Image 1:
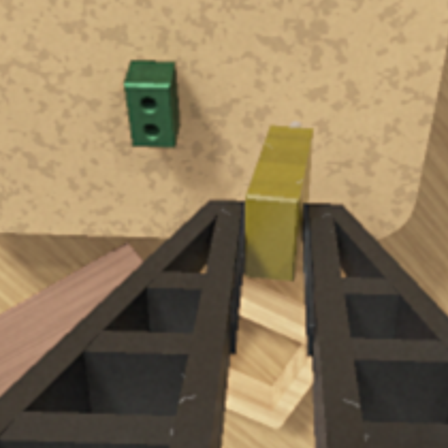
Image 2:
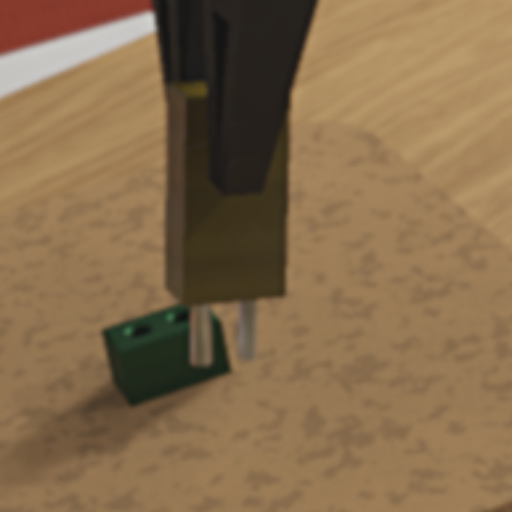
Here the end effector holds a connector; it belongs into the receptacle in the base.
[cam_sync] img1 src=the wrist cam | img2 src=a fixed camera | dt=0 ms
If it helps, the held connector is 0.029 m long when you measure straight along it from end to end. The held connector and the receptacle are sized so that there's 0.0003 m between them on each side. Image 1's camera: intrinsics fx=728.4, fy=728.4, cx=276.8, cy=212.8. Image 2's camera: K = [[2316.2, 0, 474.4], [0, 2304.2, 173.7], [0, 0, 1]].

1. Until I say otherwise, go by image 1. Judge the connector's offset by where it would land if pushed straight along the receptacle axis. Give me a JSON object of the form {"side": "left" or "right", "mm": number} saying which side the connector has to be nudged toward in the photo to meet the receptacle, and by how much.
{"side": "left", "mm": 22.6}

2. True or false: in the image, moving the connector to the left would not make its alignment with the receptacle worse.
True

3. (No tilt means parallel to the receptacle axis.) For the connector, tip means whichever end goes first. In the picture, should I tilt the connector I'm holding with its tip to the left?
Yes

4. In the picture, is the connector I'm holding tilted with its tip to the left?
No

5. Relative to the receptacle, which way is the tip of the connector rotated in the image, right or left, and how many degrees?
Right, 7.9 degrees

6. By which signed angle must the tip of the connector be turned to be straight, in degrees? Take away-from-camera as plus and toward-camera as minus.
-12.9°

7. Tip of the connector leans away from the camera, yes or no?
Yes
